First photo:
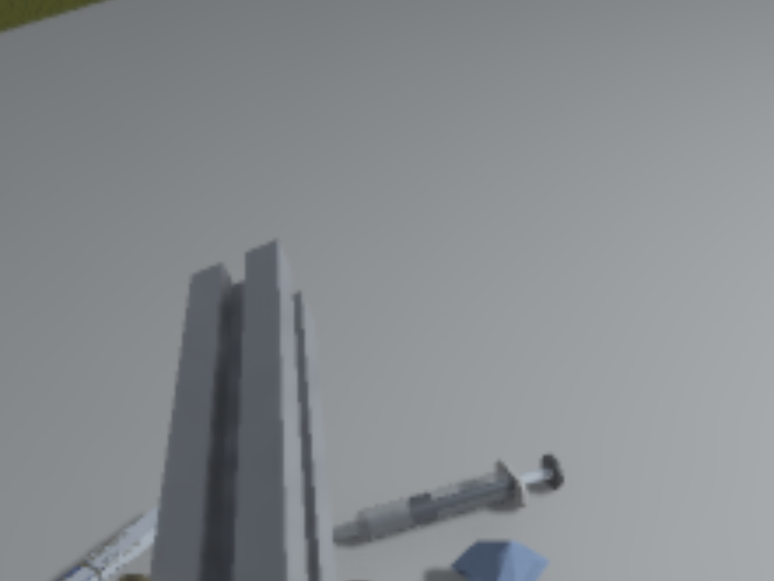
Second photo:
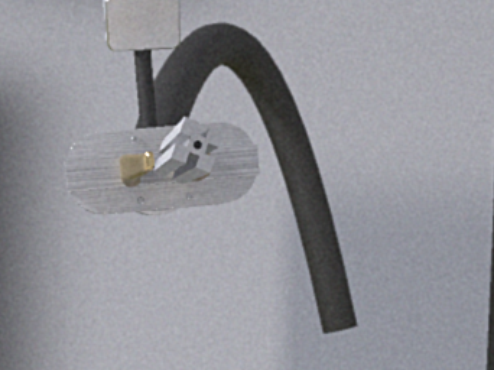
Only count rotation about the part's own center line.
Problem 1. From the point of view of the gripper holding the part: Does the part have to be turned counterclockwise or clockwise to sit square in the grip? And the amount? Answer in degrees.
25° clockwise
